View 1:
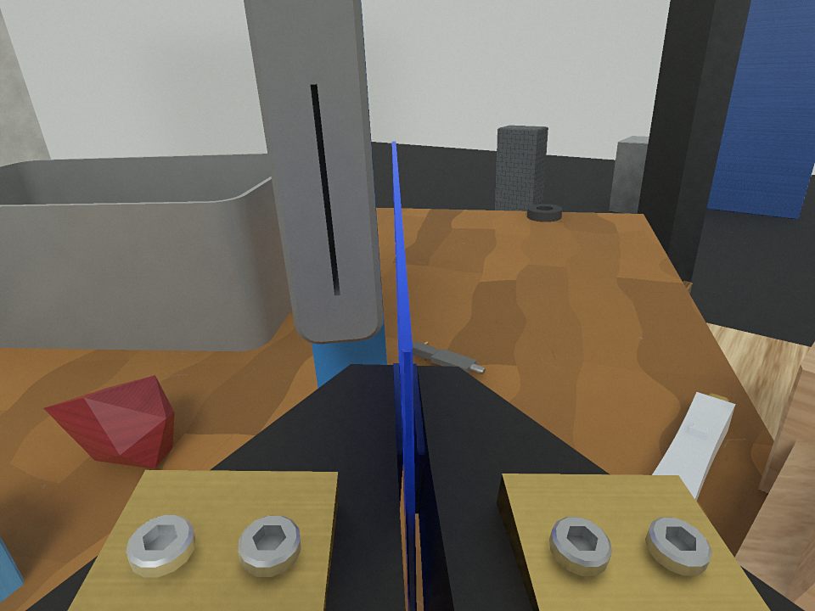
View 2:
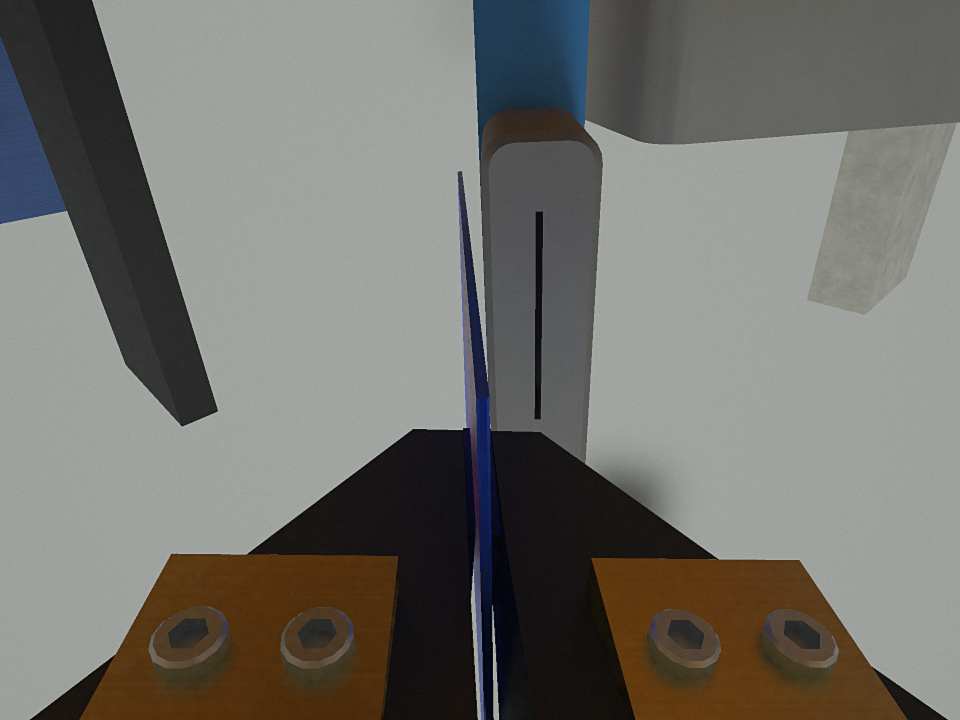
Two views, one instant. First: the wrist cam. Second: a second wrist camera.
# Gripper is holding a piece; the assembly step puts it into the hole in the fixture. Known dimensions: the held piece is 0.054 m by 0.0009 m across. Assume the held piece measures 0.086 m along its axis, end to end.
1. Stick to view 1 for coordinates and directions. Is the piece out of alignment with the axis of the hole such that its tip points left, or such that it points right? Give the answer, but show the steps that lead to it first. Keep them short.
Tip at (397, 252)
50 mm back along its center line: (402, 368)
If it were straight, that would be at (421, 355)
The difference has a component of 18.8 px left
At about 6.11 px/mm, that's 18.8 / 6.11 = 3.1 mm
Its tail end leans asin(3.1 / 50) = 4° that way, so its tip points right
So: Right

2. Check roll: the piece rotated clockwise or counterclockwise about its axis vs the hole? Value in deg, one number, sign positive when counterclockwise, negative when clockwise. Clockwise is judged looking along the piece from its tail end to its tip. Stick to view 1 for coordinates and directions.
-1

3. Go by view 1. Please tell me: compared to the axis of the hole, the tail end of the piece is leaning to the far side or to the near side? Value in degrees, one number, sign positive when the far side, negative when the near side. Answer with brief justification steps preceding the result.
Tip at (397, 252)
50 mm back along its center line: (402, 368)
If it were straight, that would be at (421, 355)
The difference has a component of 11.8 px to the far side
At about 5.24 px/mm, that's 11.8 / 5.24 = 2.3 mm
Its tail end leans asin(2.3 / 50) = 3° that way, so its tip points to the near side
So: 3

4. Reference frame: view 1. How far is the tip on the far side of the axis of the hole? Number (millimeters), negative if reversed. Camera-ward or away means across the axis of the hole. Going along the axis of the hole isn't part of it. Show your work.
View 1: tip at (397, 252), hole at (326, 199)
View 2: tip at (464, 302), hole at (538, 325)
Let g be the gap along the axis, d the offset away from view 1's camera, and s the offset to the right in view 1
s ≈ 17.1 mm
In view 1 it looks 9.0 mm out along the axis: 0.24 g + 0.94 d - 0.25 s = 9.0
In view 2 it looks -7.4 mm out along the axis: 0.45 g - 0.88 d - 0.16 s = -7.4
Solving: g = 11.5 mm, d = 11.2 mm
So: 11.2

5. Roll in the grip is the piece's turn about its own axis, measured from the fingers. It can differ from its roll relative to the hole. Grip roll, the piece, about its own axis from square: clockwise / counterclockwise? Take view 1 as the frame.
Counterclockwise
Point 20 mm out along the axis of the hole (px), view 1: (322, 221)
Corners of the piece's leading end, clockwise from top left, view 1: (392, 147), (396, 147), (401, 339), (398, 339)
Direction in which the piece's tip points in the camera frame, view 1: [-0.04, -0.47, 0.88]
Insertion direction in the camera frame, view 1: [-0.10, -0.43, 0.90]
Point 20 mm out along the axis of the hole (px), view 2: (545, 367)
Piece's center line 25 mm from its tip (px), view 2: (467, 354)
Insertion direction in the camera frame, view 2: [0.01, -0.49, 0.87]
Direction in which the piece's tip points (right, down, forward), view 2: [-0.05, -0.45, 0.89]
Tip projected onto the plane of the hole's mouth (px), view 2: (465, 281)
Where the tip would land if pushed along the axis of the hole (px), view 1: (393, 238)
